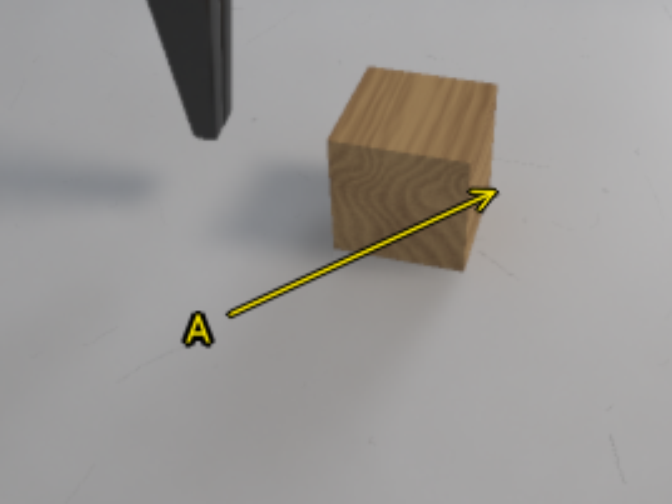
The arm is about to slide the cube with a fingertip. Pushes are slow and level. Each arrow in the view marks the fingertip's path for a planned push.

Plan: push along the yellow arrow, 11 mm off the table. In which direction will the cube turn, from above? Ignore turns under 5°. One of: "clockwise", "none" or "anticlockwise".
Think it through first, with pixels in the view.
The push goes from [230, 314] to [493, 192].
In the view, it goes mostly right.
The center of mass is at [415, 167]. Projected to the push's height, it's at [415, 175].
The push's line passes below the center of mass.
Pushing right, below the center of mass, turns it counterclockwise.
Answer: anticlockwise
